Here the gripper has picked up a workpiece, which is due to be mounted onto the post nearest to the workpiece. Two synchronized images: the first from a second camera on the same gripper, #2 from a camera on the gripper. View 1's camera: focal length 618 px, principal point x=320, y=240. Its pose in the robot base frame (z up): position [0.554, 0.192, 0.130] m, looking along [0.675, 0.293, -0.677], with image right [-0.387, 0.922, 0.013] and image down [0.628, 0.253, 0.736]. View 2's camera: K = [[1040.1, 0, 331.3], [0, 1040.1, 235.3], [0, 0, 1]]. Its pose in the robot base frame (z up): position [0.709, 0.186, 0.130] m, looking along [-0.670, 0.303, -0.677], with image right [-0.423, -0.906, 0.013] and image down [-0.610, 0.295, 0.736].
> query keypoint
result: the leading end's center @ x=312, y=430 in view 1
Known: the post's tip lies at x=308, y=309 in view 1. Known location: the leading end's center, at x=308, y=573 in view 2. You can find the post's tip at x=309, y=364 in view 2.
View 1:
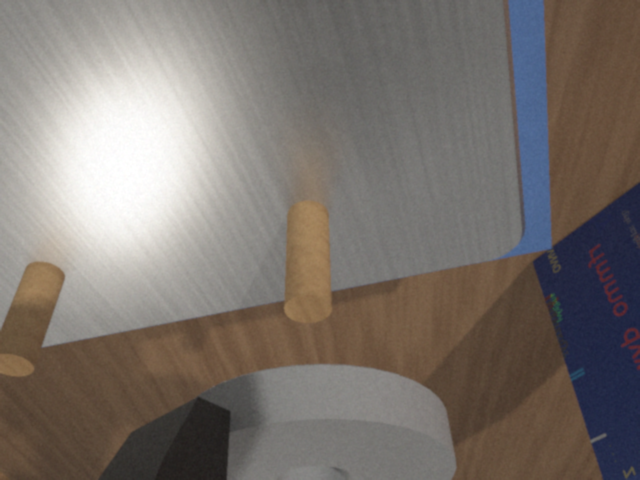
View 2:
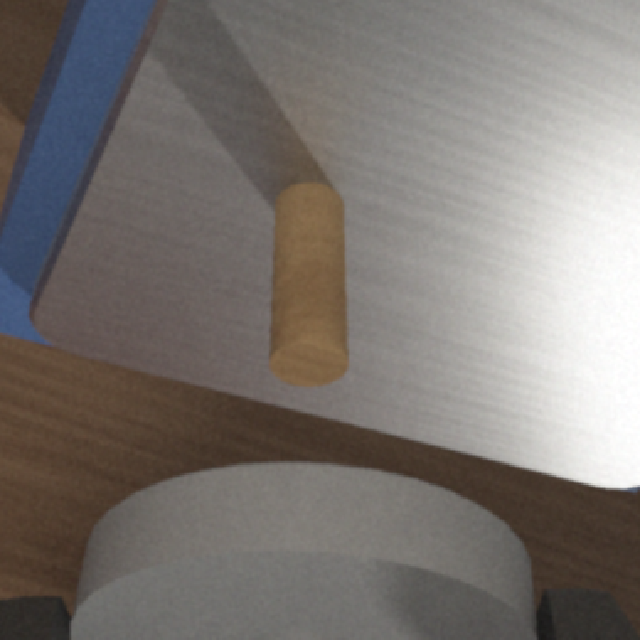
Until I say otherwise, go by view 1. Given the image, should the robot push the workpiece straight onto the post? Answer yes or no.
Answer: Yes. It's lined up and straight, so slide it straight on.
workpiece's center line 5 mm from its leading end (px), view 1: x=313, y=464
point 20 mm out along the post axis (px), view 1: x=308, y=421
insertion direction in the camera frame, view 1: [-0.01, -0.74, 0.68]
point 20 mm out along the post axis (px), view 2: x=308, y=551
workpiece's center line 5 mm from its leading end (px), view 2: x=305, y=630
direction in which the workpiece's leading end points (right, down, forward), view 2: [0.03, -0.74, 0.67]
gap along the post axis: 22 mm
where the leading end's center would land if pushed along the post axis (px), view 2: x=308, y=369
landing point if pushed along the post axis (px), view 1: x=311, y=307
